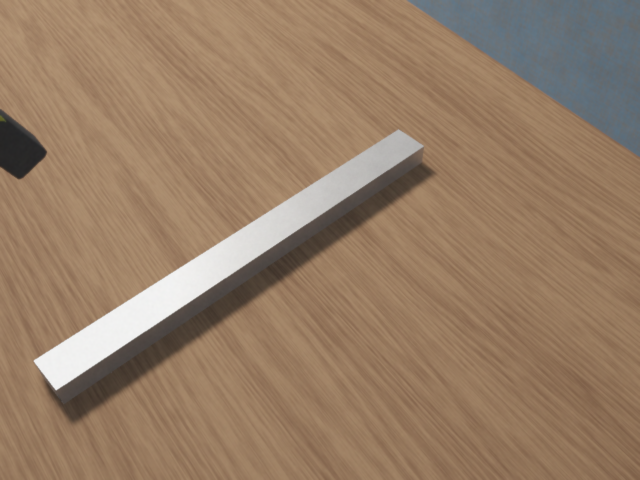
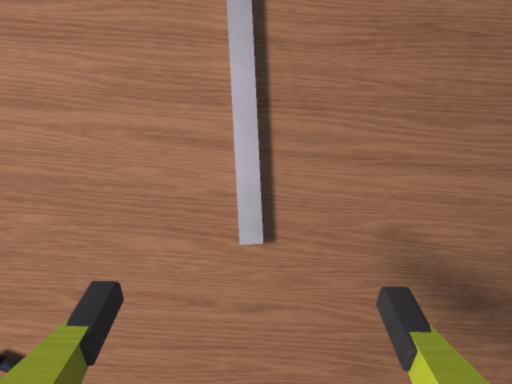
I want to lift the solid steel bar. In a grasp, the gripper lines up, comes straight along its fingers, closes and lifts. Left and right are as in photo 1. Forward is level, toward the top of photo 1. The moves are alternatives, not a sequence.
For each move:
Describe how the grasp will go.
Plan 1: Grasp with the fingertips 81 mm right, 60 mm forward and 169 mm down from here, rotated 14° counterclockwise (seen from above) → It's held firmly, and lifts cleanly.
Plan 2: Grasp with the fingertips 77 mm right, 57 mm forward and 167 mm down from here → It's held firmly, and lifts cleanly.
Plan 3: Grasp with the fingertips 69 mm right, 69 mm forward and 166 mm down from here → It's held firmly, and lifts cleanly.
